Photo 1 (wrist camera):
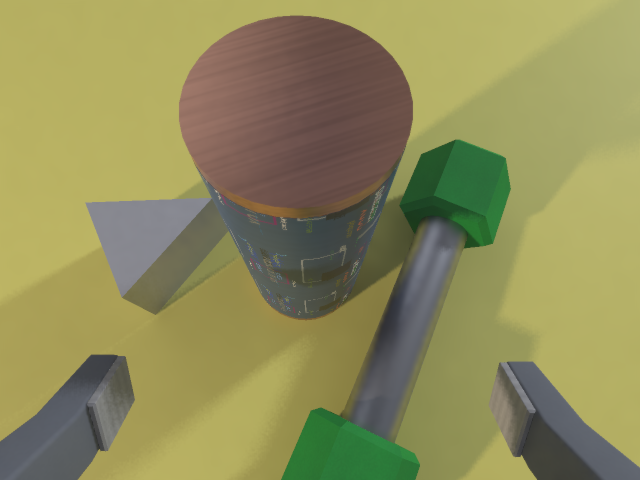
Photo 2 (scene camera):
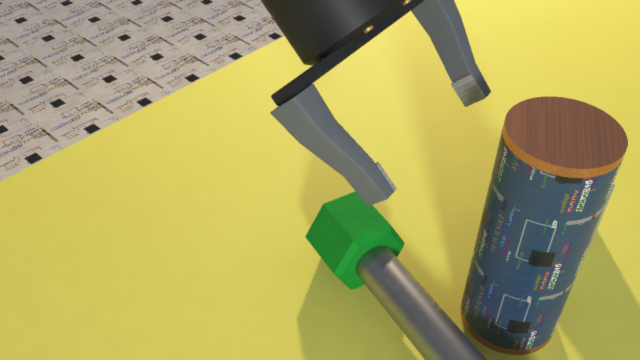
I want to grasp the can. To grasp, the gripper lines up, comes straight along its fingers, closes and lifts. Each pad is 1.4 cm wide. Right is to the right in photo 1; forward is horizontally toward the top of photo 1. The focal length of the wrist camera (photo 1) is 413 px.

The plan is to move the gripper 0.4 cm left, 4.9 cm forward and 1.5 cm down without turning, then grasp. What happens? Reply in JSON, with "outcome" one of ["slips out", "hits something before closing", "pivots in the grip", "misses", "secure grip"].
{"outcome": "secure grip"}

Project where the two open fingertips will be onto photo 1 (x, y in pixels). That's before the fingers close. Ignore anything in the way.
[161, 220] and [439, 226]

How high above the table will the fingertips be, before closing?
8.6 cm

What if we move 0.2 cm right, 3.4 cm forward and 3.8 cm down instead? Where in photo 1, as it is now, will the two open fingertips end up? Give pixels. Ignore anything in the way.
[193, 284] and [441, 288]

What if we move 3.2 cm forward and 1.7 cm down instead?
[169, 272] and [456, 278]

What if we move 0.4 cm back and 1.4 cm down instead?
[149, 394] and [474, 399]

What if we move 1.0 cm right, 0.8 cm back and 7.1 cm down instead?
[224, 406] and [448, 410]

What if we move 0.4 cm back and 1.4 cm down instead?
[149, 393] and [475, 399]

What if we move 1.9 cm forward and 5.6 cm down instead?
[197, 333] and [428, 337]
